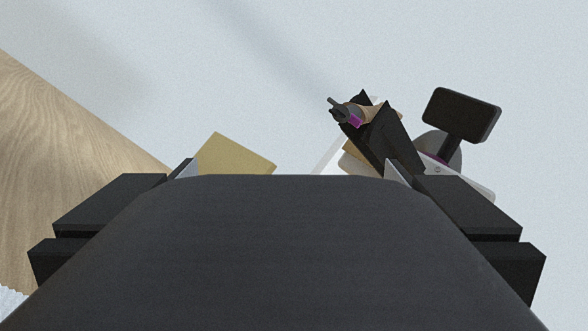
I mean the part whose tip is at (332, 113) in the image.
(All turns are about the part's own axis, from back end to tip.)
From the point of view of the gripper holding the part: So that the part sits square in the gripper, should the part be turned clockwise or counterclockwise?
clockwise
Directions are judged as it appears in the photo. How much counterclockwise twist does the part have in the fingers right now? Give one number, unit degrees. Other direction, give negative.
-9
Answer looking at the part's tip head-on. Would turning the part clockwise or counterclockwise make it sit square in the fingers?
counterclockwise
